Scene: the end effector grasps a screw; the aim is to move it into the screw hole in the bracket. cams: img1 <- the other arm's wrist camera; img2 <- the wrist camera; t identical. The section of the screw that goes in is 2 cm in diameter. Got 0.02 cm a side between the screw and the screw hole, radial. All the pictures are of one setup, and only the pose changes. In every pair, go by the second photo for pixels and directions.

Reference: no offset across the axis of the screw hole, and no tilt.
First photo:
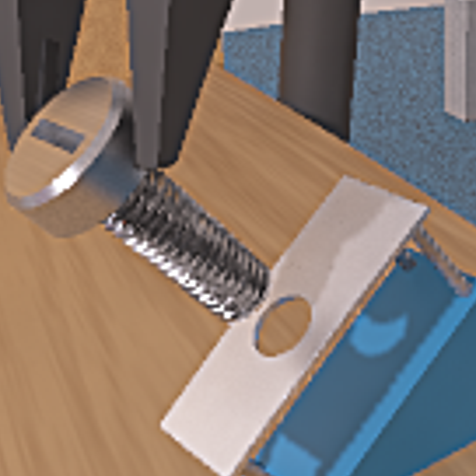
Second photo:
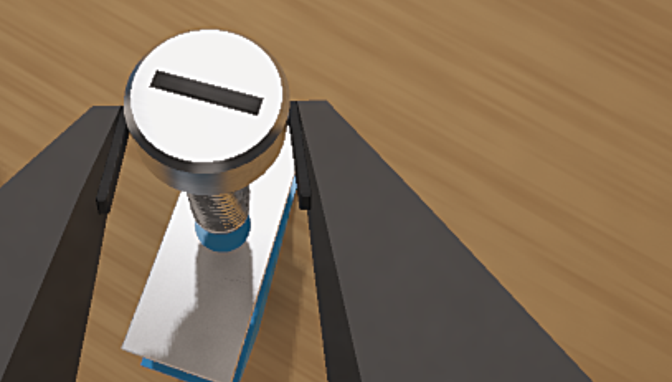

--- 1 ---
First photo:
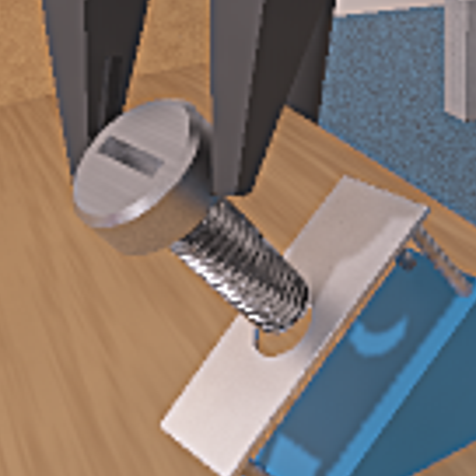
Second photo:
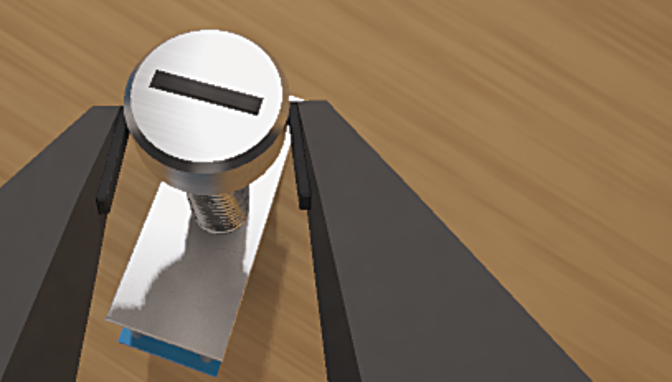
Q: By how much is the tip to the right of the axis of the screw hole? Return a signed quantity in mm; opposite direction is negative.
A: 2.2

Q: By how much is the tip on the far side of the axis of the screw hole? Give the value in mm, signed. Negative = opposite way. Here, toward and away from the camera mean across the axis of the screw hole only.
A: -5.4
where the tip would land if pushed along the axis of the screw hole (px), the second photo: (220, 207)
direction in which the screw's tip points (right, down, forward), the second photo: [0.03, 0.46, 0.89]

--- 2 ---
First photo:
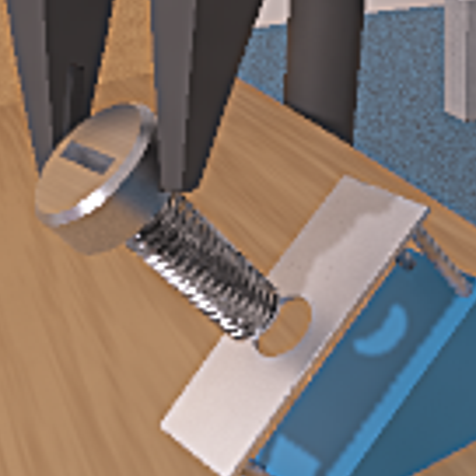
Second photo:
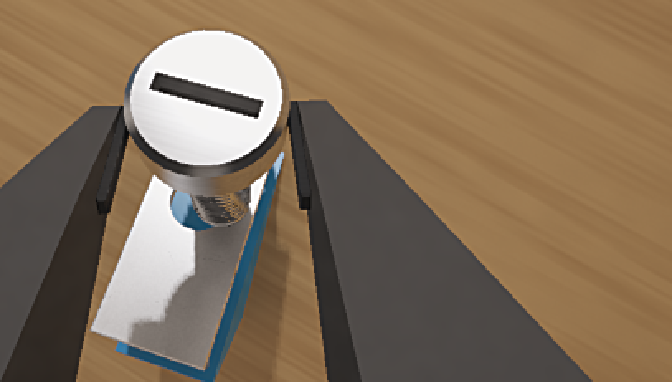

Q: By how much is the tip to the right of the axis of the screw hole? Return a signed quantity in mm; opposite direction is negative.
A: 7.5

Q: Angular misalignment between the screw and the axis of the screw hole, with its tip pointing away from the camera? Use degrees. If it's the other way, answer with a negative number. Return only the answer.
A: 2

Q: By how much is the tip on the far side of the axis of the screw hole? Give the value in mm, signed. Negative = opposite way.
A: -2.0
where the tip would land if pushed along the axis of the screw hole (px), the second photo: (222, 203)
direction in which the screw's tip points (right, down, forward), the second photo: [0.04, 0.42, 0.91]

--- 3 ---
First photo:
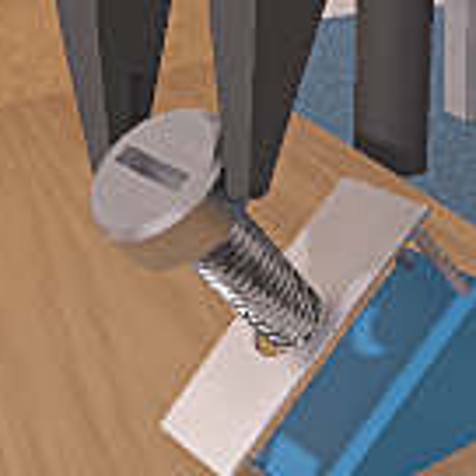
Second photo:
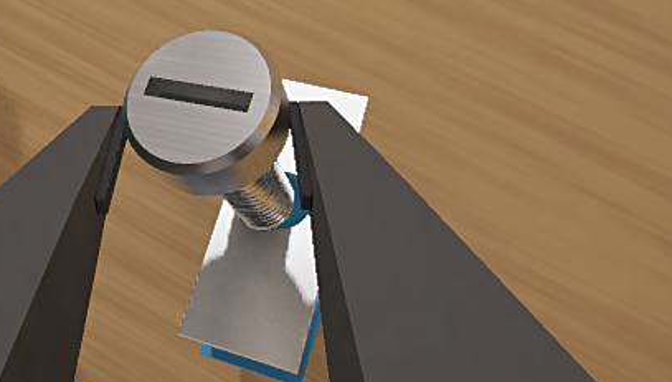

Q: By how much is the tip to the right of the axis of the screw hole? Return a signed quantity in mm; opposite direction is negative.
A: -5.5

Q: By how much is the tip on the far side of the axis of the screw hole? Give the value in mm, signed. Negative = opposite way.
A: -0.5
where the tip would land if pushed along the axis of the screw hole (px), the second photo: (265, 203)
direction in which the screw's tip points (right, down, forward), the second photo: [0.26, 0.43, 0.86]

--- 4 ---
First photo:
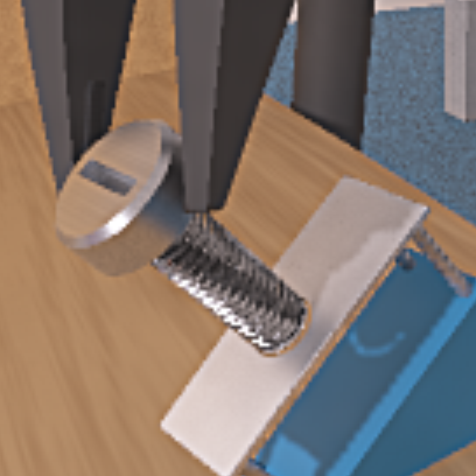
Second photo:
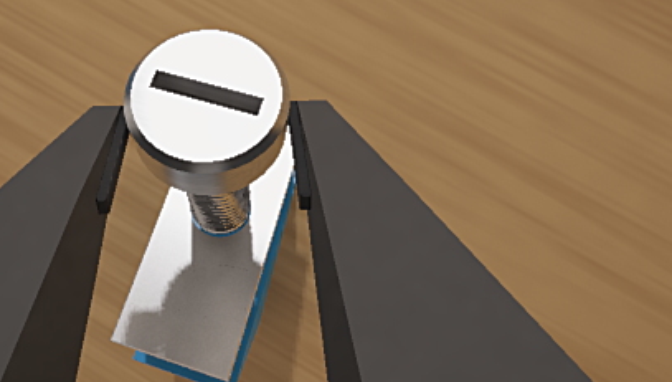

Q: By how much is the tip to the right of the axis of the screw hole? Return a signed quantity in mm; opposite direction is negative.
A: 0.0

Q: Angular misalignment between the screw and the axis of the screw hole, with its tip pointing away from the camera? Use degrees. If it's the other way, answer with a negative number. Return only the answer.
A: 0

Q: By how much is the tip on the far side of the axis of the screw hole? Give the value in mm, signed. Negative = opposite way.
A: 0.0
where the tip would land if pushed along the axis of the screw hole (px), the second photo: (220, 207)
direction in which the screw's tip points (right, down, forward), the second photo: [0.03, 0.46, 0.89]

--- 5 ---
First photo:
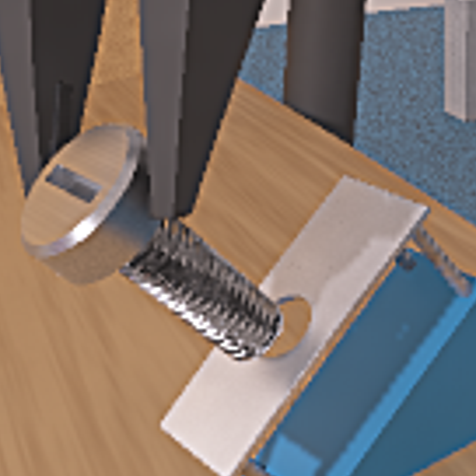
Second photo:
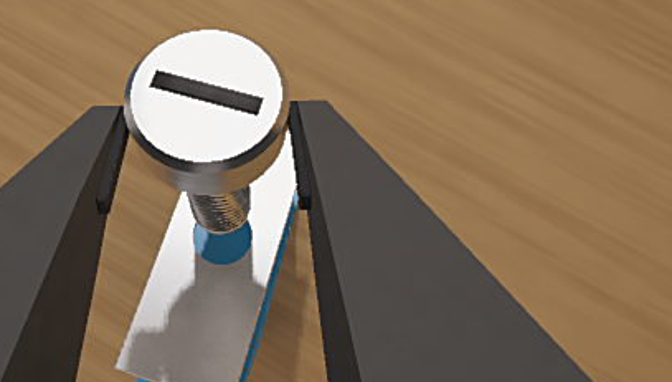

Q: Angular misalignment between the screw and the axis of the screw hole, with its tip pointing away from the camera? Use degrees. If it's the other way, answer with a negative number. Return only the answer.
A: 0

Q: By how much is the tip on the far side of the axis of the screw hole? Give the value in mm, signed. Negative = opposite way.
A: 6.9
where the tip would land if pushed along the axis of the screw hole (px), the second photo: (221, 215)
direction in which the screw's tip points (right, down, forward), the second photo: [0.04, 0.46, 0.89]
